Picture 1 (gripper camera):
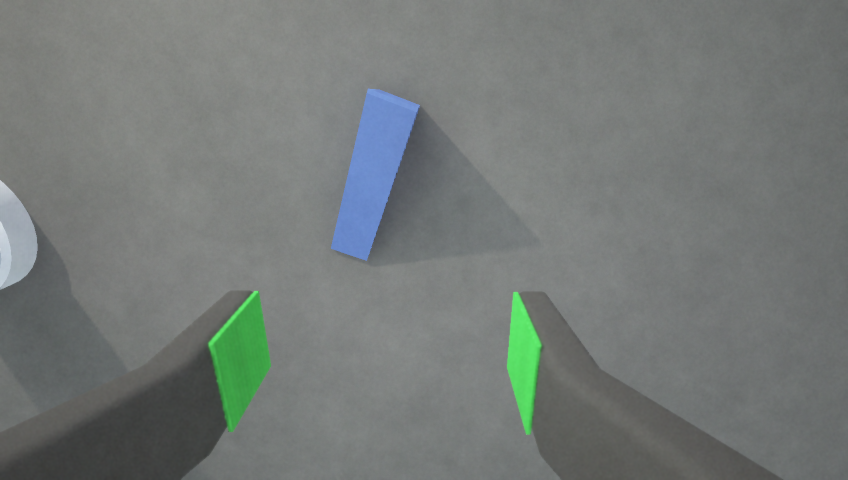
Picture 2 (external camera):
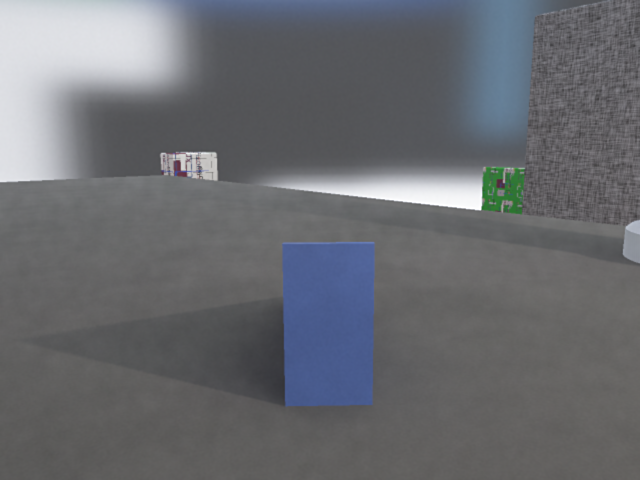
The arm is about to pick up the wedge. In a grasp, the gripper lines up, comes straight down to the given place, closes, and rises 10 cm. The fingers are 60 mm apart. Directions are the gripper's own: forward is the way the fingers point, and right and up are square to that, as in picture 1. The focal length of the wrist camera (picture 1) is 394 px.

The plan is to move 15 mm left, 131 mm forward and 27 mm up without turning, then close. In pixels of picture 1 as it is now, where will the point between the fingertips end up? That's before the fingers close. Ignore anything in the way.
(382, 148)

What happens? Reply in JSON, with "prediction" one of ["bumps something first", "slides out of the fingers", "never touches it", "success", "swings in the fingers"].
{"prediction": "success"}

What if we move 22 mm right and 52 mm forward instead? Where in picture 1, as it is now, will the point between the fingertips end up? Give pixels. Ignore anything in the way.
(462, 251)

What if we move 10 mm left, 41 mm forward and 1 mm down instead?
(371, 265)

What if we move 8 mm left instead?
(353, 328)

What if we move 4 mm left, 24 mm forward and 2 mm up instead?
(380, 280)

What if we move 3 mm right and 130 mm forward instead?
(416, 198)

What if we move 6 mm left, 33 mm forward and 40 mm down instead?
(382, 373)

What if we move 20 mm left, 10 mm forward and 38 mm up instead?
(302, 167)
